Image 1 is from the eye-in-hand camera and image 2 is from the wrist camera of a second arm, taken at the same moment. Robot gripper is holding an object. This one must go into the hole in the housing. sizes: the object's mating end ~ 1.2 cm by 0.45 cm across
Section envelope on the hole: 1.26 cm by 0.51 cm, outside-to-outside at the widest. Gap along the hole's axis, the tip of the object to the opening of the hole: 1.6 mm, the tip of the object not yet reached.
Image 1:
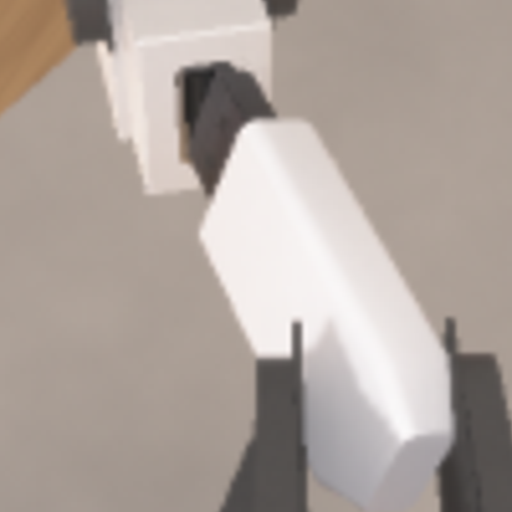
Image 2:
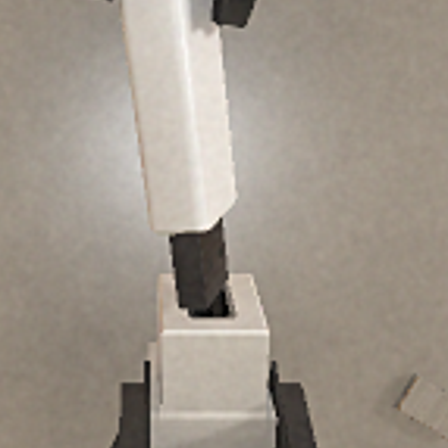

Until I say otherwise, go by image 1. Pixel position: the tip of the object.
(217, 111)
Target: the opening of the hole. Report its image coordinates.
(207, 114)
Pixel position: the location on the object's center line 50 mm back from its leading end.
(398, 452)
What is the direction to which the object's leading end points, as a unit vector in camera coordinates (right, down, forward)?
[-0.35, -0.67, 0.65]
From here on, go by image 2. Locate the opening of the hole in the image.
(209, 300)
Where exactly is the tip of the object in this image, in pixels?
(204, 294)
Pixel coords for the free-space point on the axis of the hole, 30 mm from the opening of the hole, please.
(216, 100)
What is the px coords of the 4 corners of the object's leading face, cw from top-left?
(201, 280), (229, 280), (208, 309), (177, 309)
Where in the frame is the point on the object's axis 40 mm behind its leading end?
(171, 15)
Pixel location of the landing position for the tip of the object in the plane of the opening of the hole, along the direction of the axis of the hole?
(204, 304)
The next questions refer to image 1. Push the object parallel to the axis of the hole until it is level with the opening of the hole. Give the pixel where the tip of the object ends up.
(214, 102)
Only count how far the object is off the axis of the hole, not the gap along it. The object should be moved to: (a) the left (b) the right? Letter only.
a
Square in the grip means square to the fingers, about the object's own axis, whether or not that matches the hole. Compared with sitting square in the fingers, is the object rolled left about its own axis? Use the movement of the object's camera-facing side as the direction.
no
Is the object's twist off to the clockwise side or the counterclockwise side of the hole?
clockwise
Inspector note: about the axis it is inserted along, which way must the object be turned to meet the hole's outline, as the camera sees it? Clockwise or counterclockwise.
counterclockwise
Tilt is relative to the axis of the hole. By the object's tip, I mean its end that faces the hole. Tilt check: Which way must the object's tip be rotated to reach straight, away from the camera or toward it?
The tip must be rotated 4° away from the camera.
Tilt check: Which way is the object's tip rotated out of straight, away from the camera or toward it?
The tip is rotated 4° toward the camera.
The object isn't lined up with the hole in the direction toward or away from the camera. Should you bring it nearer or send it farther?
Farther
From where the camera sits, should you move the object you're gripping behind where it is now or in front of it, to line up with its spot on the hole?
Behind
